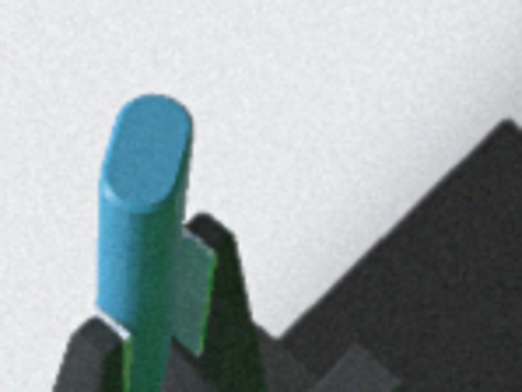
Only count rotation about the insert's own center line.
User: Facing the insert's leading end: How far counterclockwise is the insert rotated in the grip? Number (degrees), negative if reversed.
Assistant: 28
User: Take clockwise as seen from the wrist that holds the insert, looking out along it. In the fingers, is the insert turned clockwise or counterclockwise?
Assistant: Clockwise
